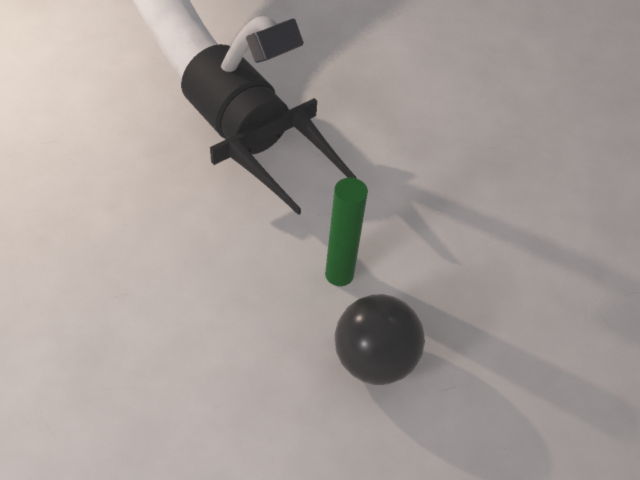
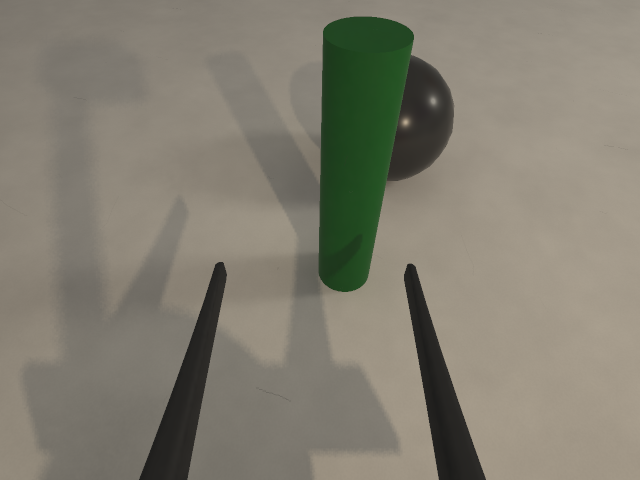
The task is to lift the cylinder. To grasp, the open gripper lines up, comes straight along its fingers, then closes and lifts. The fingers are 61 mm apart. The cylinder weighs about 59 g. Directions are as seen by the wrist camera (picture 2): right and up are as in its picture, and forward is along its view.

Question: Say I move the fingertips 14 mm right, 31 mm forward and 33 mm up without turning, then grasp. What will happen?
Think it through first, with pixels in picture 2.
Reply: Open fingertips: (276, 184) and (421, 186)
Their height above the table: 57 mm
Way in: clear.
The fingers overlap it by 16 mm from their tips.
Width at the pads: 25 mm
Once gripped, the pads press on it head-on.
Weight: about 59 g
Center of mass: (352, 186)
The pads can hold that.
Answer: It's held firmly, and lifts cleanly.
